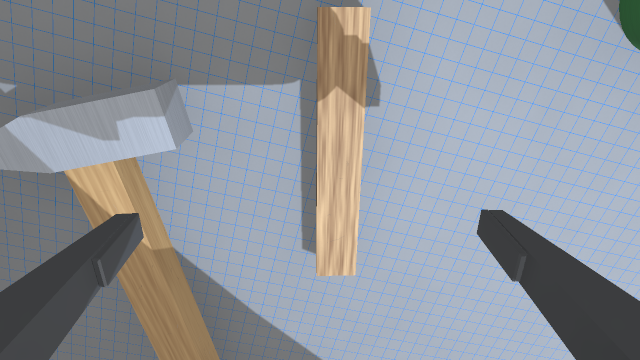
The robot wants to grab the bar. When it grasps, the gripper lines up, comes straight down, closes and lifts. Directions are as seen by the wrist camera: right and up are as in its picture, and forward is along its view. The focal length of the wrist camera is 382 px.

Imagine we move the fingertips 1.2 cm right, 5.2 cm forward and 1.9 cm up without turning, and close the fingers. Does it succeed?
No.
